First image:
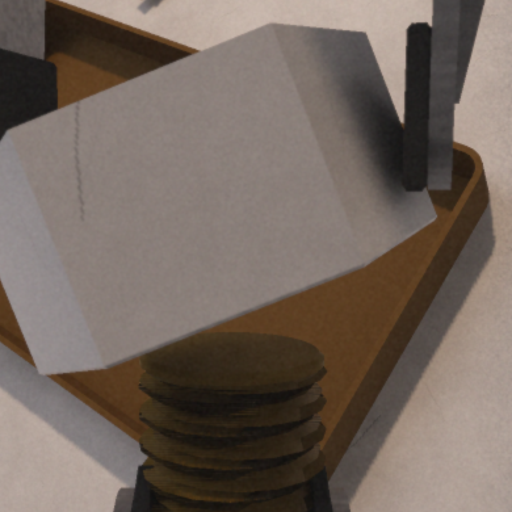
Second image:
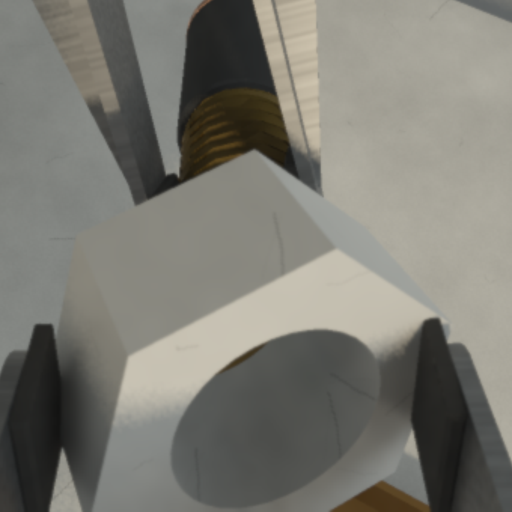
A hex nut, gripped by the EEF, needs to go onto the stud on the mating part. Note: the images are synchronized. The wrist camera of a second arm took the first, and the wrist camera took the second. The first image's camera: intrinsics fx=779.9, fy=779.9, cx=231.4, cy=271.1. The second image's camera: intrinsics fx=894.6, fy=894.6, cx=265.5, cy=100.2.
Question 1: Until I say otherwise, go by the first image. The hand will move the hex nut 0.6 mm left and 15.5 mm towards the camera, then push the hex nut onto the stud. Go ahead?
No. That move goes the wrong way. Tilt the hex nut's rear end 22 degrees right and 5 degrees towards the camera, pivoting on its leading end. Move the hex nut 0.6 mm left and 15.5 mm away from the camera. Then guide it straight on.
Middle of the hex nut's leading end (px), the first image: (237, 298)
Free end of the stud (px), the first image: (231, 350)
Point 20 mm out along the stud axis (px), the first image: (231, 189)
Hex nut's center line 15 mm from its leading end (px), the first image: (183, 163)
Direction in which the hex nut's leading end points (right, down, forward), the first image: [0.37, 0.93, 0.04]
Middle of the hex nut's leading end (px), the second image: (211, 303)
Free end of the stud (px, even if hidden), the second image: (247, 337)
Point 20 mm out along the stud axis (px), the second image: (249, 455)
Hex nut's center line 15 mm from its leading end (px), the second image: (259, 387)
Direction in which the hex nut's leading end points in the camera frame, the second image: [-0.41, -0.44, 0.80]
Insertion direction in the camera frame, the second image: [-0.03, -0.49, 0.87]
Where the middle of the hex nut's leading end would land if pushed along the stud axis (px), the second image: (212, 256)
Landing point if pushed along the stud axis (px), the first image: (237, 384)

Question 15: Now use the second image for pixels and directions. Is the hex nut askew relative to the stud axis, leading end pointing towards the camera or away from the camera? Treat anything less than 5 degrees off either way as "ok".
ok

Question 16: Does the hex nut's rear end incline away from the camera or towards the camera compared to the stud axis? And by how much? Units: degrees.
1 degree towards
